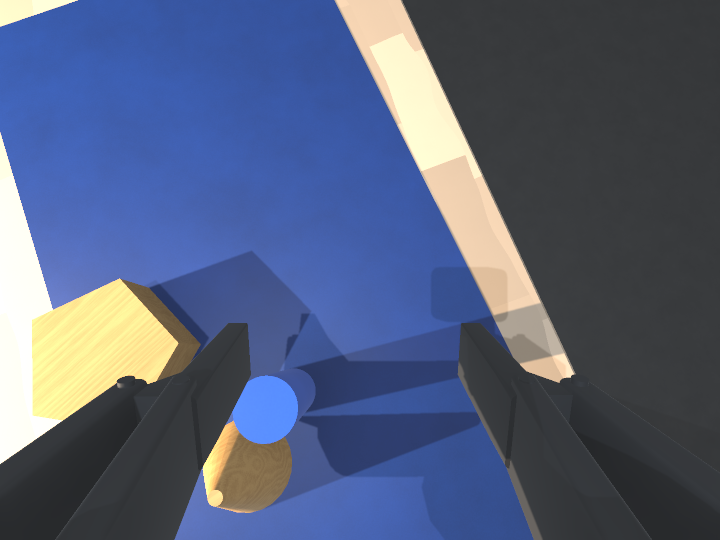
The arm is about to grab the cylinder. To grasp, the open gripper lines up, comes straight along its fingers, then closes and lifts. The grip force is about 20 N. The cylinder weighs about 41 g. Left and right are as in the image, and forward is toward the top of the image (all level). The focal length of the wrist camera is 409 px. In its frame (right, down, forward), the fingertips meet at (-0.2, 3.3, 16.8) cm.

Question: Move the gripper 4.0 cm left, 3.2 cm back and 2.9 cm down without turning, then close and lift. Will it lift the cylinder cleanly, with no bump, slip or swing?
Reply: Yes.

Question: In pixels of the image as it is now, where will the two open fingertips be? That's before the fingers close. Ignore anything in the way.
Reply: (175, 421) and (361, 421)
